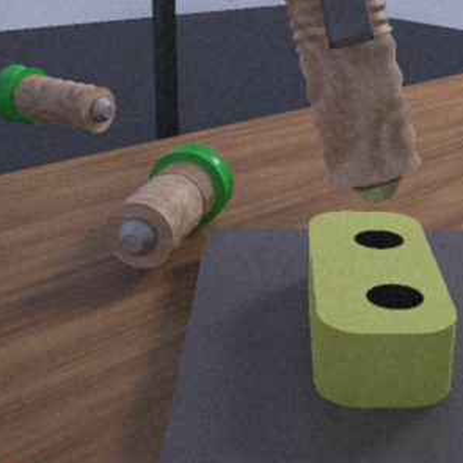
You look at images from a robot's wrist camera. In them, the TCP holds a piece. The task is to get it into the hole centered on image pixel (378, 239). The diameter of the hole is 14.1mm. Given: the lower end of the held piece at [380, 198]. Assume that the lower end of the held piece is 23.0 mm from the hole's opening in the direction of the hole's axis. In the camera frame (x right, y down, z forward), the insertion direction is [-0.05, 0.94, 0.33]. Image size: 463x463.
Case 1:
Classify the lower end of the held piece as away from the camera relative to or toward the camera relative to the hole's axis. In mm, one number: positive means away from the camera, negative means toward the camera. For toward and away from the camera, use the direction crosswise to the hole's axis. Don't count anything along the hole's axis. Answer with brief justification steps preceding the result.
Bottom at [380, 198], hole at [378, 239]
Gap along the axis ≈ 23.0 mm
Pushed straight in, it lands at [375, 285]
Its miss has a component of 46.7 px toward the camera
Scale that way ≈ 1.57 px/mm
Offset = 46.7 / 1.57 = 29.7 mm
Answer: -29.7
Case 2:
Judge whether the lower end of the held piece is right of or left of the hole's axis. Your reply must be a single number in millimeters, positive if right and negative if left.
-0.2
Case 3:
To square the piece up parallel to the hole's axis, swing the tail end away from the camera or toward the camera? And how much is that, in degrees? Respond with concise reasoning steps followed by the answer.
If it were straight, the piece would be seen about 70° from end-on
It's seen about 77° from end-on
Its tail end leans 77 - 70 = 7° away from the camera, so its bottom points toward the camera
Answer: toward, 7°
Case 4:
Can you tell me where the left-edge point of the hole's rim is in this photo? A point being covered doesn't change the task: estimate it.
[353, 237]
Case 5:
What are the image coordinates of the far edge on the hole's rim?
[379, 229]
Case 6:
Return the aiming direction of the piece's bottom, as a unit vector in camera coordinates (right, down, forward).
[0.22, 0.95, 0.22]
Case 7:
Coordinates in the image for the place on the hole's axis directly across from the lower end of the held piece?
[383, 160]
